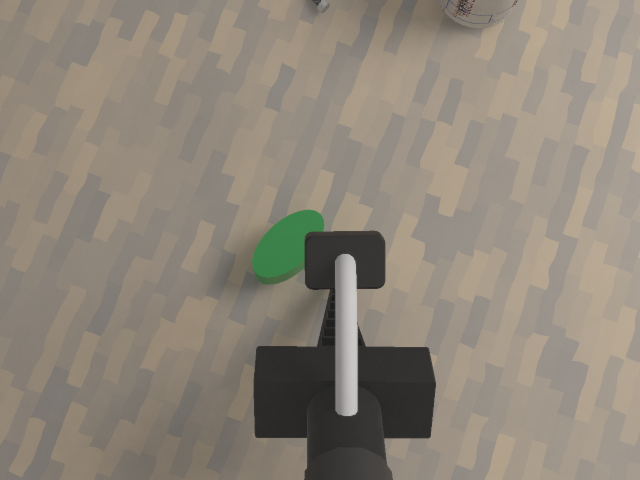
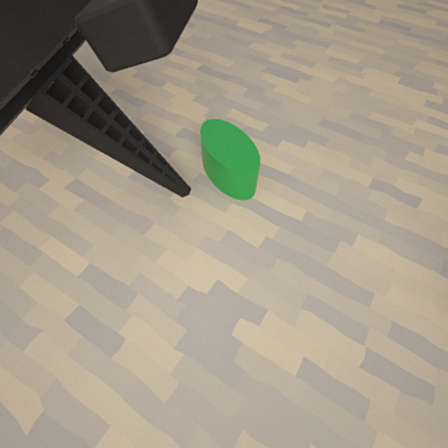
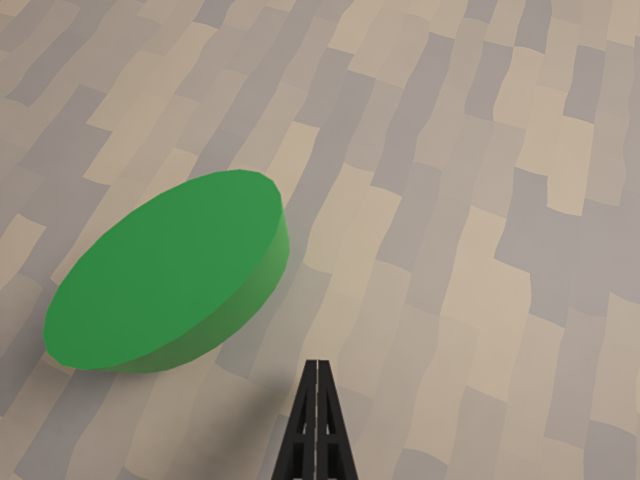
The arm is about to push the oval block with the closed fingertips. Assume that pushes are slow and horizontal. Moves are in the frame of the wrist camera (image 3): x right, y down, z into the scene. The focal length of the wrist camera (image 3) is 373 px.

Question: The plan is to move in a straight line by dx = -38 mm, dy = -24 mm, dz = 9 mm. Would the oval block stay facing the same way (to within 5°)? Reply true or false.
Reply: true
